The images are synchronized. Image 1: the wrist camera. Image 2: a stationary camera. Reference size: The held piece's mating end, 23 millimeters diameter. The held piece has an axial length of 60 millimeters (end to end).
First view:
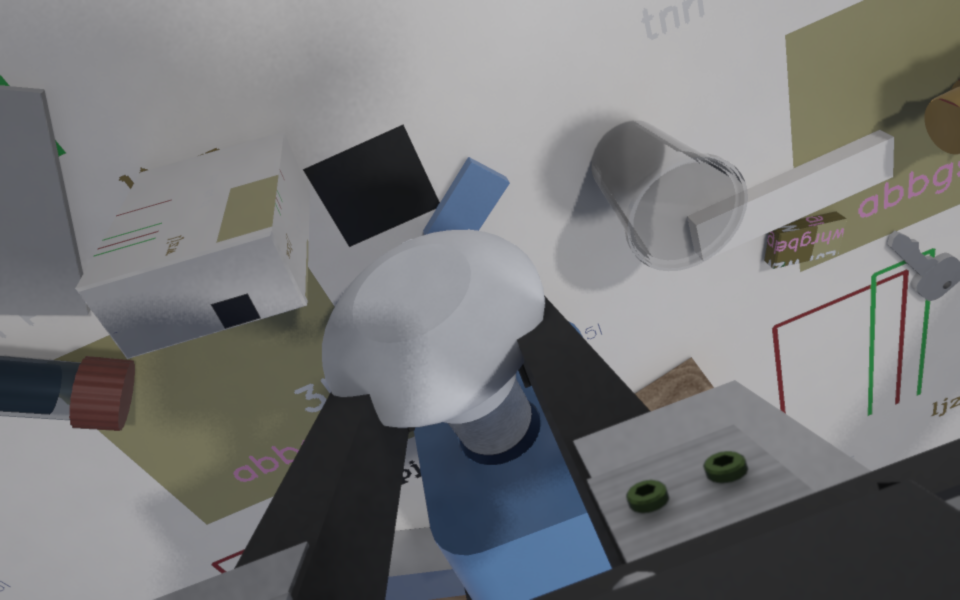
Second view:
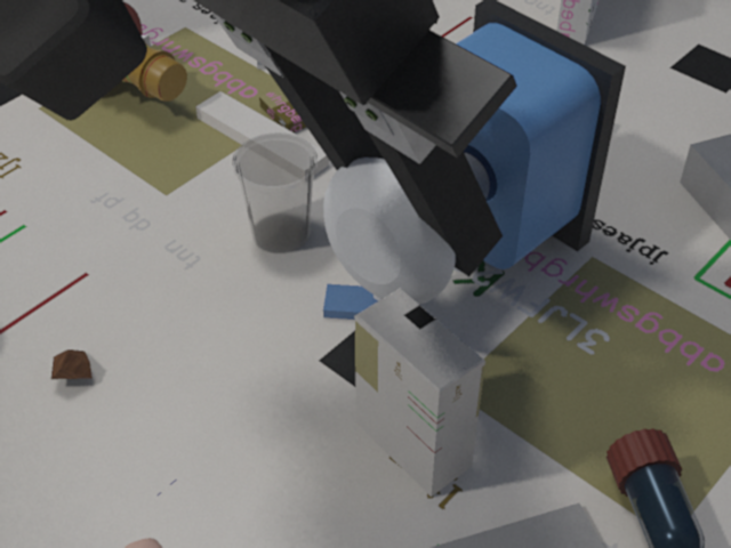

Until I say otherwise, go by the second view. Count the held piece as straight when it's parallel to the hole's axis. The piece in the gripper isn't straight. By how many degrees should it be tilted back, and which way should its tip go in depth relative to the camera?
9°, tip toward the camera
